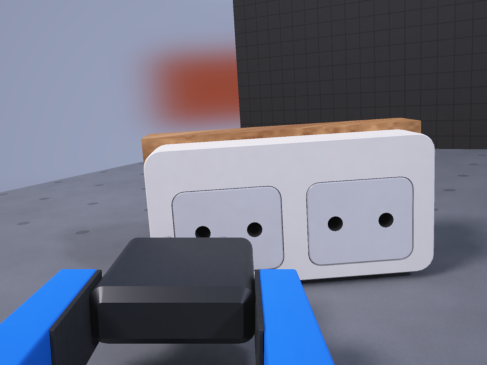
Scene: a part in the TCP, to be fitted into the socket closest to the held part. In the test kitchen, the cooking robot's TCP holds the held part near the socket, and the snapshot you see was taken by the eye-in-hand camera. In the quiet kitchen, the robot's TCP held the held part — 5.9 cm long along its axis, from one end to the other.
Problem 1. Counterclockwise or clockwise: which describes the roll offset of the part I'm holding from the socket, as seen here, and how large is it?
Clockwise, 3°.
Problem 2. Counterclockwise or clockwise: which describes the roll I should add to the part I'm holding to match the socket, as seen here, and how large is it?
Counterclockwise, 3°.
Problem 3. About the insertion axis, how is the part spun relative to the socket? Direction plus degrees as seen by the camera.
CW 3°
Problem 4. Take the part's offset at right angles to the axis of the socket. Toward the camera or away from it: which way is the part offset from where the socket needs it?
Away
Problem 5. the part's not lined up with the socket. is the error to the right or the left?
to the left
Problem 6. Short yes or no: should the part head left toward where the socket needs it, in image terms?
No
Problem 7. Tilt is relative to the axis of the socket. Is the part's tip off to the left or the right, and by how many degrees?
The right, 3°
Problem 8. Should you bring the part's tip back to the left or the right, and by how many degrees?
The left, 3°
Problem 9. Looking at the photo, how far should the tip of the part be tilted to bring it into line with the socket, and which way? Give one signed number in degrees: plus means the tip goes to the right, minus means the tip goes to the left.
-3°
